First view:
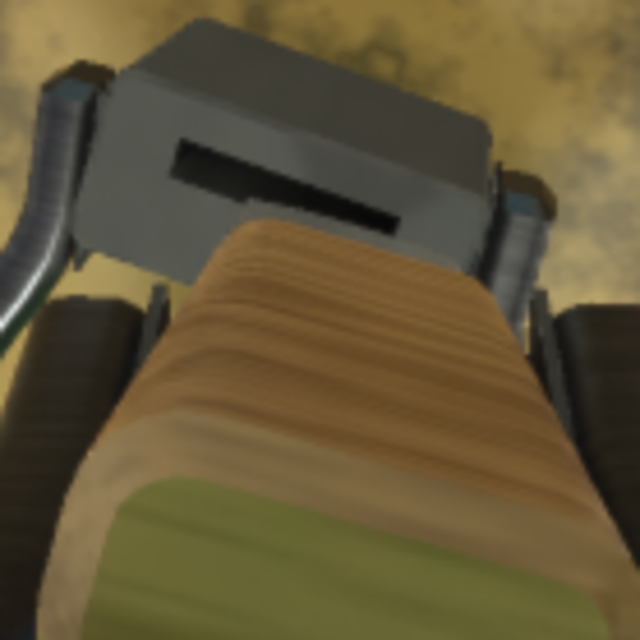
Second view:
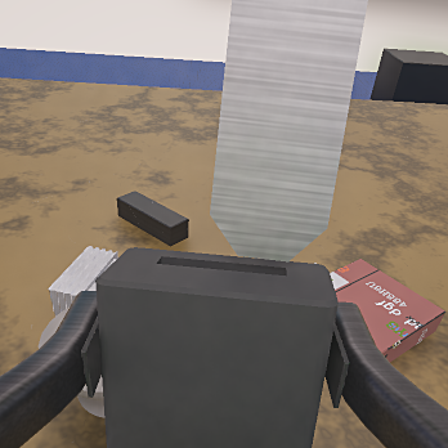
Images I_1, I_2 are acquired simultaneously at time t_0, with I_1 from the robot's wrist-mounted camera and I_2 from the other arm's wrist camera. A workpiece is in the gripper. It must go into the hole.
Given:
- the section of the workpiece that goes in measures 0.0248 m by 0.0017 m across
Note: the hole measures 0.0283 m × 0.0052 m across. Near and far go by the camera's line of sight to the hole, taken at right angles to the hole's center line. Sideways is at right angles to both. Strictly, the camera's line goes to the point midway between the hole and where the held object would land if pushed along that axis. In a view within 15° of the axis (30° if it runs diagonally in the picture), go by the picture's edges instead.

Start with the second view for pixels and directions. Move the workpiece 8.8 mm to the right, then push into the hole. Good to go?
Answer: Not yet. That move goes the wrong way. Swing the workpiece's rear end 3° to the left and 9° toward the viewer, pivoting on its tip. Twist it 3° clockwise, as seen from its rear end. Move the workpiece 8.8 mm to the left. Then push it straight in.
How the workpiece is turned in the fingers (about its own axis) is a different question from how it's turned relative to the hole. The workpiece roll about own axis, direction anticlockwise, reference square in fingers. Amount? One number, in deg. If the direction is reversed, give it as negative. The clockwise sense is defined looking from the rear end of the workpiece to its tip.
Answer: -16
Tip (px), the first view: [351, 227]
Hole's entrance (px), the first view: [284, 197]
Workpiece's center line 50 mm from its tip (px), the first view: [350, 294]
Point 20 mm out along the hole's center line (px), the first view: [261, 240]
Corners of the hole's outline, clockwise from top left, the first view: [180, 137], [401, 217], [387, 256], [167, 176]
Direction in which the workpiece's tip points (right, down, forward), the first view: [-0.02, -0.21, 0.98]
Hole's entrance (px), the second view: [221, 265]
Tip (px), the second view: [262, 258]
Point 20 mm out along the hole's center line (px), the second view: [227, 171]
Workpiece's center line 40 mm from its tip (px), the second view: [291, 51]
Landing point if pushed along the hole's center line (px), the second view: [261, 269]
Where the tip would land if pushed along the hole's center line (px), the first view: [353, 222]
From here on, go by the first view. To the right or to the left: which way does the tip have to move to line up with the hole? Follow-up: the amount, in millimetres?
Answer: Left, 8.8 mm
